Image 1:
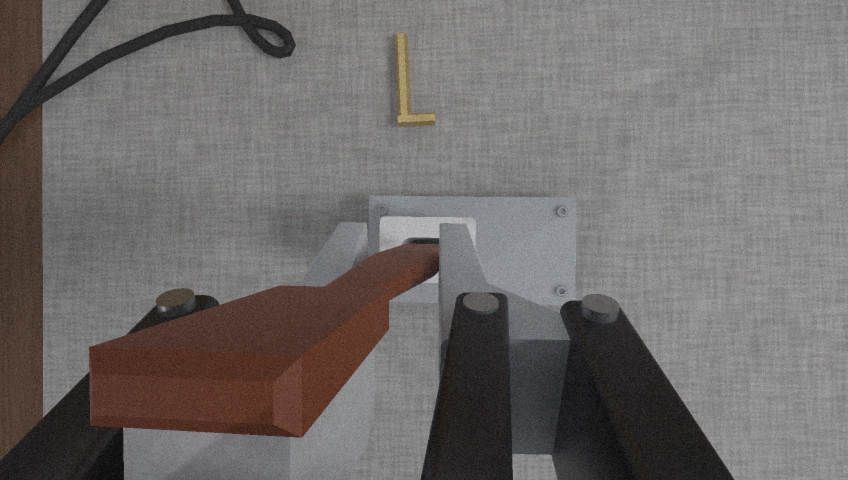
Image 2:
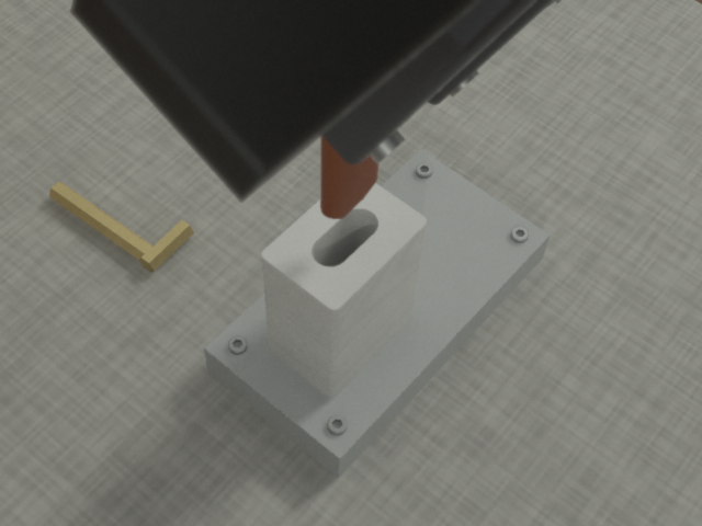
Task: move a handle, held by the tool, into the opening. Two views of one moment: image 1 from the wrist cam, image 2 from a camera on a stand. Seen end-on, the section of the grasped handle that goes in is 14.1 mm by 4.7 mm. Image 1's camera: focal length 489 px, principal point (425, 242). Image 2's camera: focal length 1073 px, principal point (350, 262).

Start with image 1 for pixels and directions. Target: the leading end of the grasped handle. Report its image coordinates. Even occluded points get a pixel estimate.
(425, 251)
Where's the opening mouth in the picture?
(427, 249)
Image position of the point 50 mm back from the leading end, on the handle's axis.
(398, 267)
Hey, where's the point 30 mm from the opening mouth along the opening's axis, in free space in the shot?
(423, 250)
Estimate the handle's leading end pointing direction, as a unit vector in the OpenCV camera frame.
[0.10, -0.04, 0.99]
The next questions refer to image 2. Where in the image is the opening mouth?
(345, 237)
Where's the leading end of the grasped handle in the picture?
(348, 203)
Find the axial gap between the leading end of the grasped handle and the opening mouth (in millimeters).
11.6 mm
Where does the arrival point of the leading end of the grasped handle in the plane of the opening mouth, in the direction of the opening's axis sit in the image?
(347, 238)
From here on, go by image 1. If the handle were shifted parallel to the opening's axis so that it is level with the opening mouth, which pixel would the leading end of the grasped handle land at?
(427, 251)
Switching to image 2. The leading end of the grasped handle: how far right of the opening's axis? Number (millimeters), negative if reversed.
0.4
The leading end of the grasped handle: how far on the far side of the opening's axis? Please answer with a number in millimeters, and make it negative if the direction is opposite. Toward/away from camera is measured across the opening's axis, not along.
-0.2
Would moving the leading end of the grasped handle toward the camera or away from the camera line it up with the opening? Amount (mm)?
away, 0.2 mm
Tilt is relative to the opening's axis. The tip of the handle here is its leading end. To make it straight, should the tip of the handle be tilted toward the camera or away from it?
The tip should be tilted 5° toward the camera.
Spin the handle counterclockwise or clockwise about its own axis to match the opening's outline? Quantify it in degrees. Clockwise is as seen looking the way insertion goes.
0 deg
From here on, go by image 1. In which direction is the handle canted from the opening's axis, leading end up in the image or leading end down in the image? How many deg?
up, 3 deg
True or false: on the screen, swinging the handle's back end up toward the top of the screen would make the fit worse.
False
